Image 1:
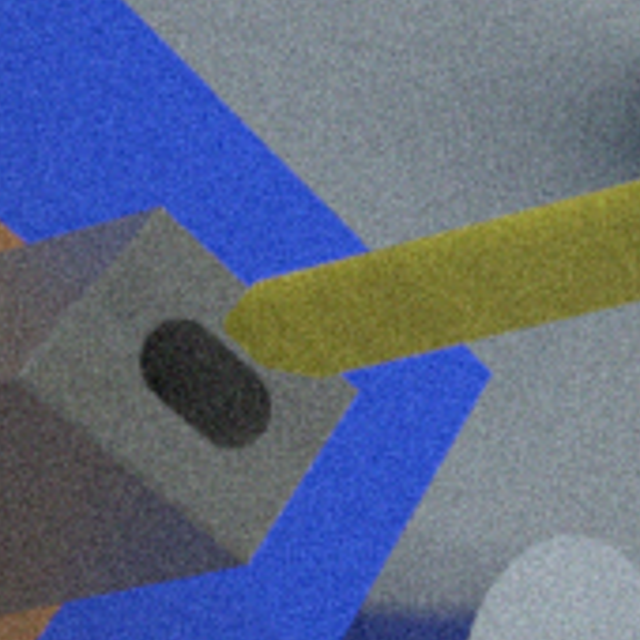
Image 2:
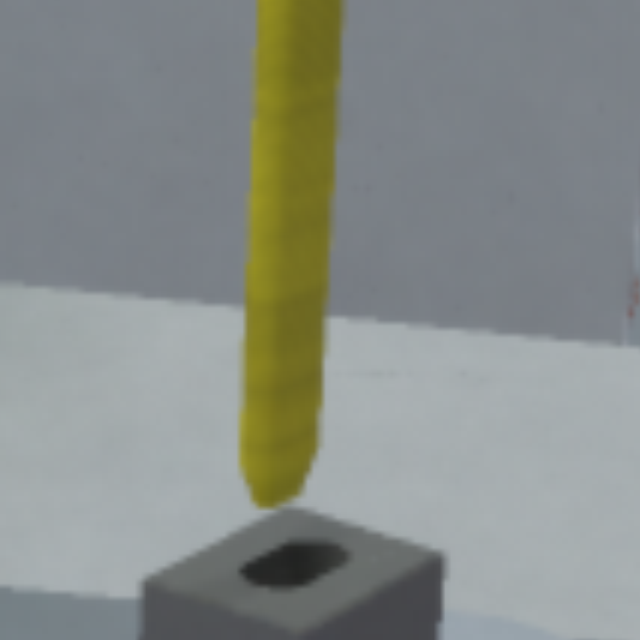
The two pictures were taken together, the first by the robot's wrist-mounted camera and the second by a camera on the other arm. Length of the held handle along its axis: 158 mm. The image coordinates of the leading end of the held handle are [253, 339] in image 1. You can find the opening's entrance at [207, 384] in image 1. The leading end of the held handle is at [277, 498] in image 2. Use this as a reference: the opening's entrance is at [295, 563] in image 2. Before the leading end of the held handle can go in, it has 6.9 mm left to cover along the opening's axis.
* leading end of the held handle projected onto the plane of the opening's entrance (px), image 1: [183, 357]
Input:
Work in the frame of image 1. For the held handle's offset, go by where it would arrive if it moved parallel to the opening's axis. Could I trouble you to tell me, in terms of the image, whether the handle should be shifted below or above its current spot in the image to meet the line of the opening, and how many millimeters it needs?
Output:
Below, 2.5 mm
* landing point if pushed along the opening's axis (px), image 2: [273, 572]
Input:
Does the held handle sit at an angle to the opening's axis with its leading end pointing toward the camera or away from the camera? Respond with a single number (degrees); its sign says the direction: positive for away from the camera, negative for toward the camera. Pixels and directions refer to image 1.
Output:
1
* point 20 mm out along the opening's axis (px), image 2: [305, 344]
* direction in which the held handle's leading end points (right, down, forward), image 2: [-0.06, 0.84, 0.54]
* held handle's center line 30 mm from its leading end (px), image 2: [293, 154]
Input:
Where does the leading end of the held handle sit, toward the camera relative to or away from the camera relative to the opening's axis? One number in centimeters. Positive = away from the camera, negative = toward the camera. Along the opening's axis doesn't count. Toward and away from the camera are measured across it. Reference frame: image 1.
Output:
-0.14
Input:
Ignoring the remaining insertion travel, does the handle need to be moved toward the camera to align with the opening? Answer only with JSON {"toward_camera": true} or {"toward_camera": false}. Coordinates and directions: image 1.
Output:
{"toward_camera": false}
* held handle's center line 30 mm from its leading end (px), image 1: [576, 257]
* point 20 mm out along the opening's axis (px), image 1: [414, 333]
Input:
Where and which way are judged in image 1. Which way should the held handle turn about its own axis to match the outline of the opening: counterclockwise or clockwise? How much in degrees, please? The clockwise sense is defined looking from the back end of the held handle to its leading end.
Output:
counterclockwise, 1°
